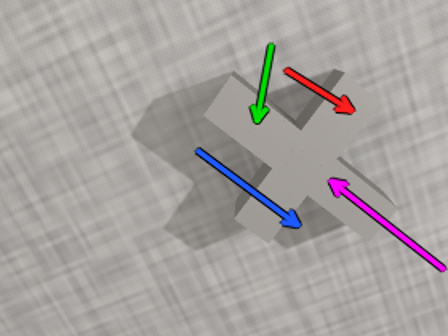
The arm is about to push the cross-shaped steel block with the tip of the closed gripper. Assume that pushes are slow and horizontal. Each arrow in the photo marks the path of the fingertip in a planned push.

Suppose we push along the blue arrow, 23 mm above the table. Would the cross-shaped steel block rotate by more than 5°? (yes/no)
yes
